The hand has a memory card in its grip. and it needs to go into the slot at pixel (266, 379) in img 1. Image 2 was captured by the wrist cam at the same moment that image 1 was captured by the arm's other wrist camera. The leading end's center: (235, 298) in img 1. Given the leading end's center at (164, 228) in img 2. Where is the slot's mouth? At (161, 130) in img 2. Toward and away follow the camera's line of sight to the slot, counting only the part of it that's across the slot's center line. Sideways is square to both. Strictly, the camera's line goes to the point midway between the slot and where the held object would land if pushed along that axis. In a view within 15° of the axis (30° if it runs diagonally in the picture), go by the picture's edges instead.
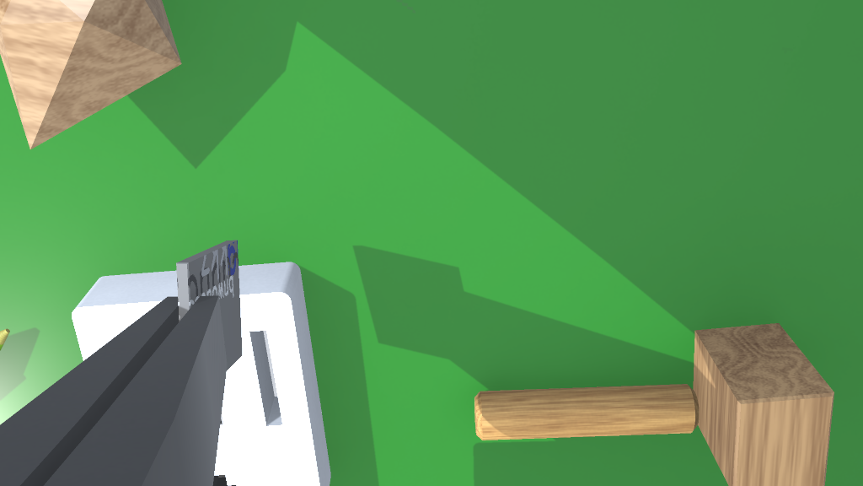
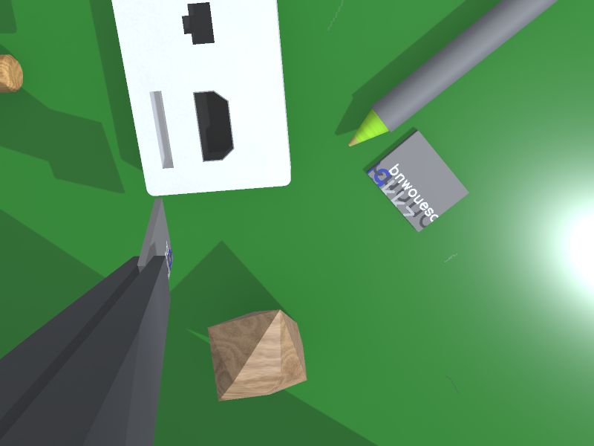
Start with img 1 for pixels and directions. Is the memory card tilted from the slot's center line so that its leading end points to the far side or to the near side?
Far side

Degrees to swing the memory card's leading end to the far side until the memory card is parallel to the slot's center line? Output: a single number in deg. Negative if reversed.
-14

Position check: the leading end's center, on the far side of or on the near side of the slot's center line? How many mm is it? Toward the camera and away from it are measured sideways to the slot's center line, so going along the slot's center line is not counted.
26.2 mm to the near side

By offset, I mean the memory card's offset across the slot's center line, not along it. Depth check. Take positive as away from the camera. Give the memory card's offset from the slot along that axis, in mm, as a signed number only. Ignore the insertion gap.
-26.2

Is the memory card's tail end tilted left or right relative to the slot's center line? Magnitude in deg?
8° left

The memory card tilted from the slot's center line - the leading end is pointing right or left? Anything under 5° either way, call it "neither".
Right

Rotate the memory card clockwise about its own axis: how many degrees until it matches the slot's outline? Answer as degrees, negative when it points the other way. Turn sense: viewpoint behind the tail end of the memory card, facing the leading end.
-3

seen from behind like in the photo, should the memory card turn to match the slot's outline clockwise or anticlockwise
anticlockwise

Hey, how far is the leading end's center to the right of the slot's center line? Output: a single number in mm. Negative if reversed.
-12.4

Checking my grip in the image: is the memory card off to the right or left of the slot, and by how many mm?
Left, 12.4 mm
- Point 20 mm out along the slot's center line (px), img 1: (251, 429)
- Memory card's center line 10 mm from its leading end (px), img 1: (221, 307)
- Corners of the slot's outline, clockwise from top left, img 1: (249, 331), (266, 330), (282, 424), (266, 426)
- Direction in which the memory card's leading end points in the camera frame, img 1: [0.04, -0.12, 0.99]
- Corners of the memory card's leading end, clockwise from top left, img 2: (155, 198), (162, 197), (173, 256), (167, 257)
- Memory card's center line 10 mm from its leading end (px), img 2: (160, 248)
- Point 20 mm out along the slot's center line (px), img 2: (146, 143)
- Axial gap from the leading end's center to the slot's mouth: 15.4 mm
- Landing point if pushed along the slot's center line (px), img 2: (174, 212)
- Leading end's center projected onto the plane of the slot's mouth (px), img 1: (248, 267)

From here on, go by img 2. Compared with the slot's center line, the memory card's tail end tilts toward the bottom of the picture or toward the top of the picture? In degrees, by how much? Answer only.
16° down

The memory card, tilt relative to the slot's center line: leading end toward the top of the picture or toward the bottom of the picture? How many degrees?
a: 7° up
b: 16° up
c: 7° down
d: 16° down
b

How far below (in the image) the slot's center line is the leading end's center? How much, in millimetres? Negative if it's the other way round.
28.9

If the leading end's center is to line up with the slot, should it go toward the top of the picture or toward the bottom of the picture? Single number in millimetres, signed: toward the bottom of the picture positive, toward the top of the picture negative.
-28.9
